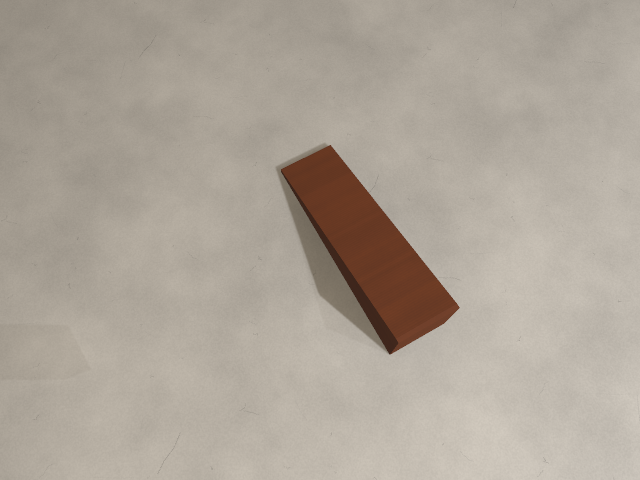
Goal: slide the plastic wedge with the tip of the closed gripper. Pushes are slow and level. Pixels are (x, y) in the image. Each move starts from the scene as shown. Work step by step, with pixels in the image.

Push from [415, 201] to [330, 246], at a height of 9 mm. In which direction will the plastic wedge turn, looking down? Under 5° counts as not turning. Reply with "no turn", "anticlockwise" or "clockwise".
Center of mass: [375, 261]
Looking along the push, its line passes 17 mm right of the center of mass.
Pushing on the right turns it counterclockwise.
Answer: anticlockwise

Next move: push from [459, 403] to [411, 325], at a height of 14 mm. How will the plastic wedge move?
Center of mass: [375, 261]
Looking along the push, its line passes 2 mm left of the center of mass.
That leaves almost no lever to turn it.
Answer: It slides along with almost no turn.

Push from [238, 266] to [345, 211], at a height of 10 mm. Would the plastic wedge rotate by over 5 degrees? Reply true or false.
Center of mass: [375, 261]
Looking along the push, its line passes 28 mm left of the center of mass.
Pushing on the left turns it clockwise.
Answer: true
